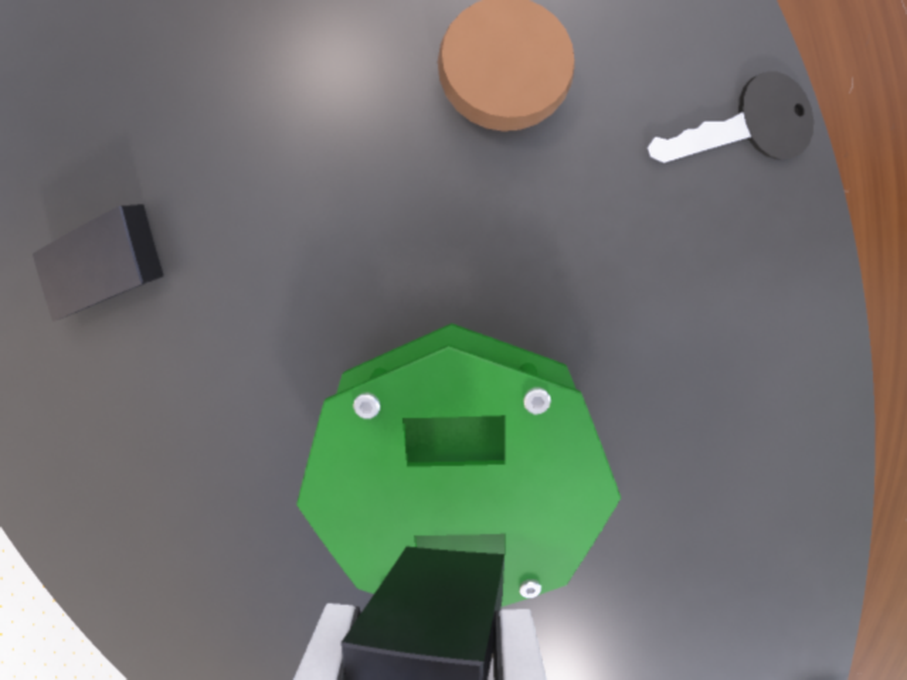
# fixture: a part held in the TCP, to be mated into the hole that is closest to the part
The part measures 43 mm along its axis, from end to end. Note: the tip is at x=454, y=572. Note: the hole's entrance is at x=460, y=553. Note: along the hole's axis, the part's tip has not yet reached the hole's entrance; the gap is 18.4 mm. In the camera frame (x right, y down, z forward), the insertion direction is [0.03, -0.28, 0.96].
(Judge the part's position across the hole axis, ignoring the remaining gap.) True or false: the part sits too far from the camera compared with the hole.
False
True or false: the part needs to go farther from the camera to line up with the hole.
True
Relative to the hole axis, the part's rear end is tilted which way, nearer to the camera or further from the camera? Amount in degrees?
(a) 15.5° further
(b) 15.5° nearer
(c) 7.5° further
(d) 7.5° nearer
b
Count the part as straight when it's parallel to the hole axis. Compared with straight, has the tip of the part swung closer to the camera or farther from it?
farther
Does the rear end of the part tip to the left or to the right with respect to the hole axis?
left
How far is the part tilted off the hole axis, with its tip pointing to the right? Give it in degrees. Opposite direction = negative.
8.4
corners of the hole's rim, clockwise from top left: x=414, y=535, x=505, y=533, x=504, y=569, x=418, y=571
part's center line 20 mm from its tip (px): x=438, y=614
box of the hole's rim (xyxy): [414, 533, 505, 571]
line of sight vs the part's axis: 28.4°
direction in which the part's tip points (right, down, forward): [0.17, -0.01, 0.99]
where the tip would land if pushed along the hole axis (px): x=456, y=526
